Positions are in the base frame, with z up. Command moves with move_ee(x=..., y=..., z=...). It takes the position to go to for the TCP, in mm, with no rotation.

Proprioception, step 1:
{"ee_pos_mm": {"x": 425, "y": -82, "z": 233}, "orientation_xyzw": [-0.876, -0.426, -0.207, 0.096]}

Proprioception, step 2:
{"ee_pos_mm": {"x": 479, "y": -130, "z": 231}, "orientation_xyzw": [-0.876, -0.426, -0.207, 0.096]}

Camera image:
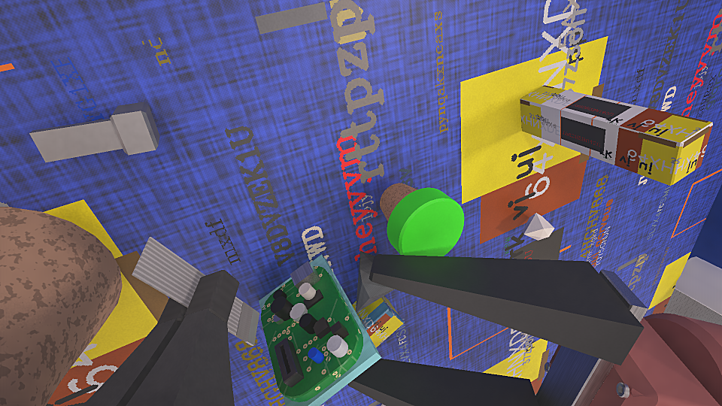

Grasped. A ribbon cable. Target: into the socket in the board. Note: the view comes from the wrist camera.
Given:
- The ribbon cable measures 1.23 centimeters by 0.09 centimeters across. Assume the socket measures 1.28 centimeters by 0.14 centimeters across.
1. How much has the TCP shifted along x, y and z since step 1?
{"x": 54, "y": -48, "z": -2}

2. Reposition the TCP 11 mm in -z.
move_ee(x=479, y=-130, z=220)

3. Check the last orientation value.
[-0.876, -0.426, -0.207, 0.096]
